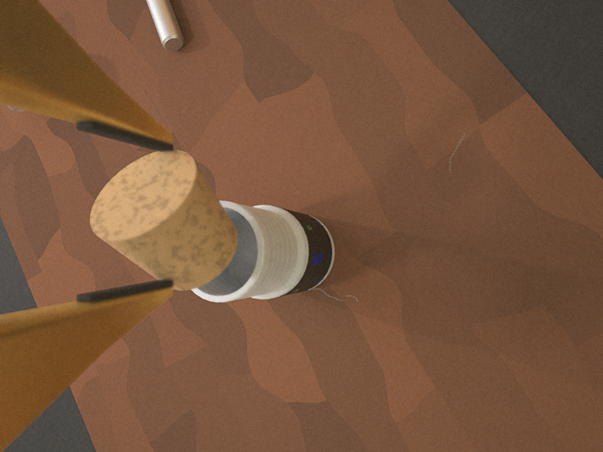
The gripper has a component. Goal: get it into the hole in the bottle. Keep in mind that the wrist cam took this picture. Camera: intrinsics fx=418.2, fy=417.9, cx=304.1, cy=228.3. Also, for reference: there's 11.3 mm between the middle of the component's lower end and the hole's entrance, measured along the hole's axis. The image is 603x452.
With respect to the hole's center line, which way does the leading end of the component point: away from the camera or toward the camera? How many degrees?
2° toward

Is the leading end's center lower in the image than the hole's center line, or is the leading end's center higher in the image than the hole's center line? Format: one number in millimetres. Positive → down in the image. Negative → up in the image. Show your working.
Leading end at (197, 251), hole at (218, 251)
Gap along the axis ≈ 11.3 mm
Pushed straight in, it lands at (218, 251)
Its miss has a component of 0.2 px down in the image
Scale that way ≈ 3.05 px/mm
Offset = 0.2 / 3.05 = 0.1 mm
Answer: 0.1

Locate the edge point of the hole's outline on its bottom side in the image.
(216, 296)

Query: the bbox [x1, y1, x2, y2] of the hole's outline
[181, 207, 257, 295]

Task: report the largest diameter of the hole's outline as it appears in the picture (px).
89

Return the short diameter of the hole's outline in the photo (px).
76

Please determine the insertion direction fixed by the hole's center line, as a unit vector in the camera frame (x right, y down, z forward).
[0.36, 0.06, 0.93]

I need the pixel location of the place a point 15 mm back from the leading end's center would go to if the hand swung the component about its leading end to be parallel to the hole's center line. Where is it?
(164, 250)
